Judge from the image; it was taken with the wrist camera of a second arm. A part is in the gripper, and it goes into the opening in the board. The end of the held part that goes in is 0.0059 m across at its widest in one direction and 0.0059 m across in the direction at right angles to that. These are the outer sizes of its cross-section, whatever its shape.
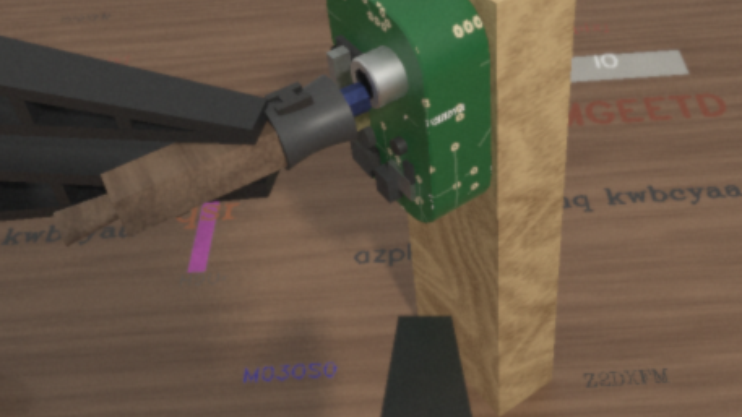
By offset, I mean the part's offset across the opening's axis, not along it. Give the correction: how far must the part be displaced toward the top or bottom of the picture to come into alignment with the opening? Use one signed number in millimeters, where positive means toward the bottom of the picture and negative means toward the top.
-2.2 mm

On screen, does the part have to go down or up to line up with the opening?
Up

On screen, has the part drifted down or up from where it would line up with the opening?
Down

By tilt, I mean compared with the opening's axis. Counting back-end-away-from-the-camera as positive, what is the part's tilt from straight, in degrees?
5.8 degrees

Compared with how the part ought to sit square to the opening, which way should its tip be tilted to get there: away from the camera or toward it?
Away from the camera

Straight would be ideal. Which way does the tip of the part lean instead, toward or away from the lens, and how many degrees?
Toward the lens, 5.8°
